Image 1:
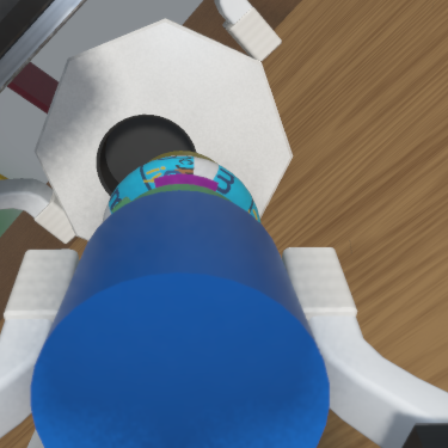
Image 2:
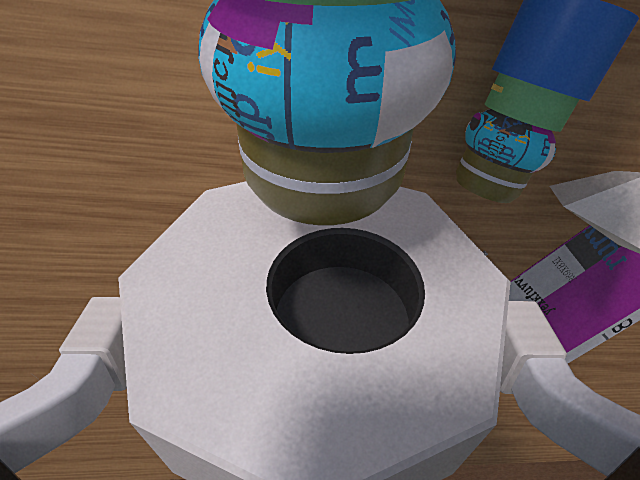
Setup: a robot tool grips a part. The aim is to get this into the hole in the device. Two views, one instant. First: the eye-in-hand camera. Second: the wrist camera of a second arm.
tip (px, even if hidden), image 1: (181, 198)
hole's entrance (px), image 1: (147, 164)
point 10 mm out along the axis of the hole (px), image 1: (144, 174)
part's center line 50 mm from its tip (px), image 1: (180, 300)
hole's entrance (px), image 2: (345, 282)
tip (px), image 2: (323, 178)
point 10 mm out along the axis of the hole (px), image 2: (348, 247)
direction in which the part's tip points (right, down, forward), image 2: [-0.02, 0.70, 0.71]
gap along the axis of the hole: 17 mm
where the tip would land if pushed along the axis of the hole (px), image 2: (321, 243)
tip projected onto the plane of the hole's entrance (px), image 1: (181, 178)

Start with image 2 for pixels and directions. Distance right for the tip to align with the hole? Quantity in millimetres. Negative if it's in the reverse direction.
5

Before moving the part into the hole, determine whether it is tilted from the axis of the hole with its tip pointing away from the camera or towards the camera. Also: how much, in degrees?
0 degrees

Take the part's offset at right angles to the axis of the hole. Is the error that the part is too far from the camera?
Yes

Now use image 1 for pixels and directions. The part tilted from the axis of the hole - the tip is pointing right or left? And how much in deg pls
0 degrees
